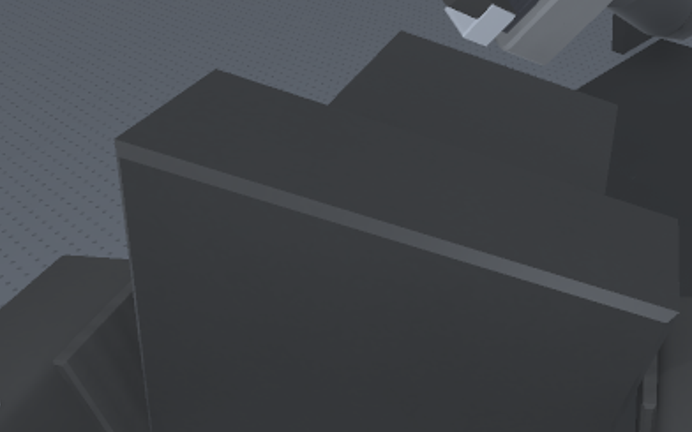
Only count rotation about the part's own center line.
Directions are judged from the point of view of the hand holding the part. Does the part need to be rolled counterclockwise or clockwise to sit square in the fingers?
Counterclockwise
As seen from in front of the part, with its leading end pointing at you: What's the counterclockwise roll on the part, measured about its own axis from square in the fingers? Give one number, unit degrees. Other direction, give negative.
17
